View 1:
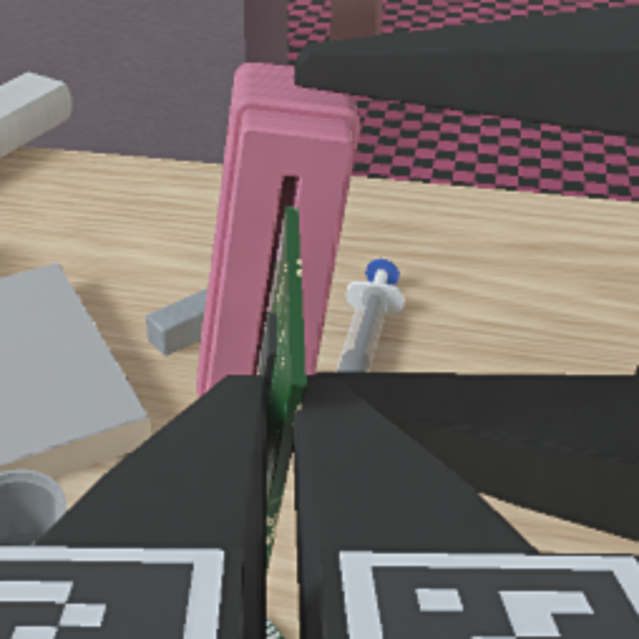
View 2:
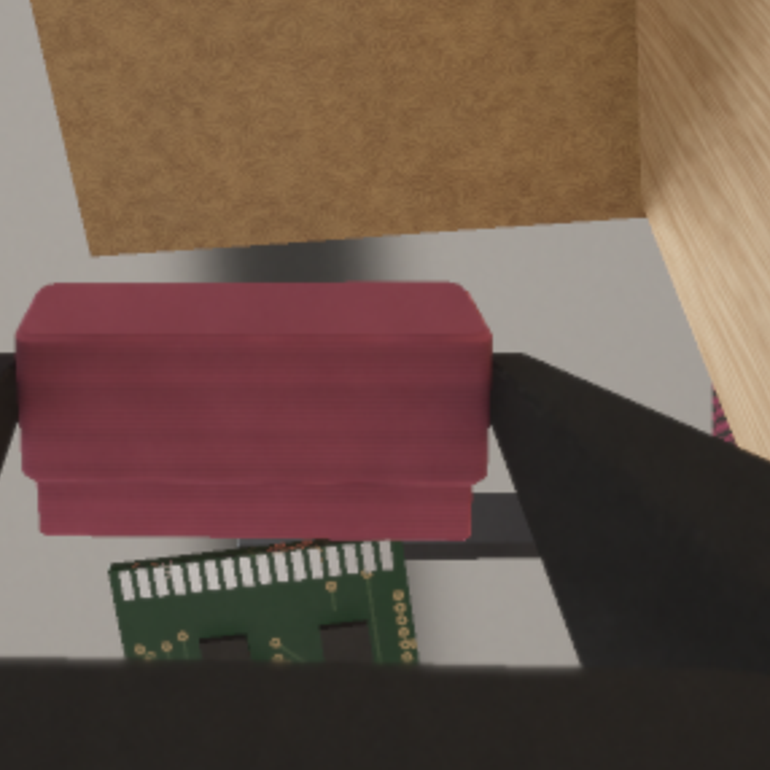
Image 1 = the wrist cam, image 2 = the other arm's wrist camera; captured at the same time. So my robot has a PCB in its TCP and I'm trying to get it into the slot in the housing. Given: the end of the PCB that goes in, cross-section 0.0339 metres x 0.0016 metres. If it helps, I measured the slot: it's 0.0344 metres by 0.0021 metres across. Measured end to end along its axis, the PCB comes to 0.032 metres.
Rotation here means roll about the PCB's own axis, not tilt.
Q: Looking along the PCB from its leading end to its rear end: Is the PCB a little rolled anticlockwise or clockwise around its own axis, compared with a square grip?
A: anticlockwise

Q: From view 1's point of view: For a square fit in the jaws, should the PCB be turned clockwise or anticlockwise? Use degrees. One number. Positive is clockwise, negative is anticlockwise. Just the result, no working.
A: -9

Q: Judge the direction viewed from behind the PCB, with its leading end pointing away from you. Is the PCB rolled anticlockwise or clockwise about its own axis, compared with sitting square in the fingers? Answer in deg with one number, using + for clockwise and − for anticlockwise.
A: +9

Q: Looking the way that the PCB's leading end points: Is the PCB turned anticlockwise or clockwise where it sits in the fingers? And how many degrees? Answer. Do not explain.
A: 9° clockwise
